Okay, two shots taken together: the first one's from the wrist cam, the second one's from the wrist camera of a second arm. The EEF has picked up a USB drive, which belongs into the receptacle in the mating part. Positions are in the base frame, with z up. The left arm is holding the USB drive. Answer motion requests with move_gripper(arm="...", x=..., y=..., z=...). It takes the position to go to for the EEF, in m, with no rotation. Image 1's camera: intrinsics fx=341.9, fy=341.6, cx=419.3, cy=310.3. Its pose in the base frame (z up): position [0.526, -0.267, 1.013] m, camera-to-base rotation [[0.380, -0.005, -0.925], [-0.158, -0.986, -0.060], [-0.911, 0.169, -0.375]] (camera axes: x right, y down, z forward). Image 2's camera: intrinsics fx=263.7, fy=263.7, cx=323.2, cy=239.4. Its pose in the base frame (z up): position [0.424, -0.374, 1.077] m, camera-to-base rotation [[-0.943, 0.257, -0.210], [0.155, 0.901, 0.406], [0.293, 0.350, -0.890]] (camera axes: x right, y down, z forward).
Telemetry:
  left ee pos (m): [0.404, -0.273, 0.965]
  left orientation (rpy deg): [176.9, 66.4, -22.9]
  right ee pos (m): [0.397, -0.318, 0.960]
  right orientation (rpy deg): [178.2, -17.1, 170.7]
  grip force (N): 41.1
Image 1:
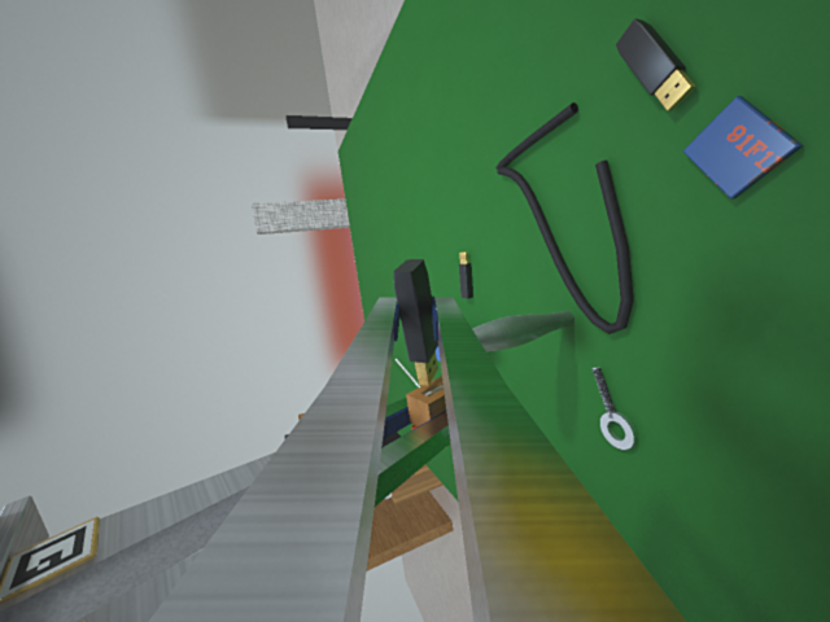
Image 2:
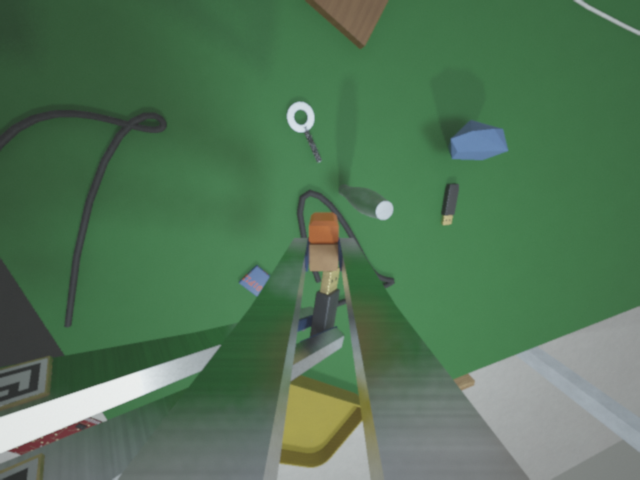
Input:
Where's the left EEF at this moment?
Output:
[0.404, -0.273, 0.965]
